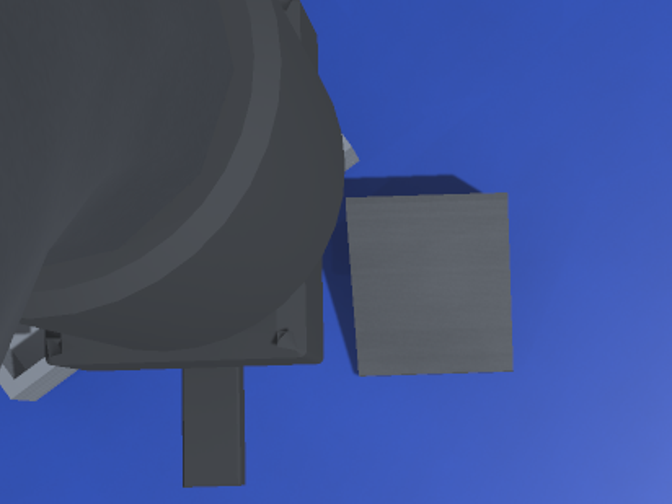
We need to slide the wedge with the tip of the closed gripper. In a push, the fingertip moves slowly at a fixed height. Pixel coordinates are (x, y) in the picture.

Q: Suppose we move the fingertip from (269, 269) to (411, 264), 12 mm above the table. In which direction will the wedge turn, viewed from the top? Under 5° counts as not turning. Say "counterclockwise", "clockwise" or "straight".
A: straight
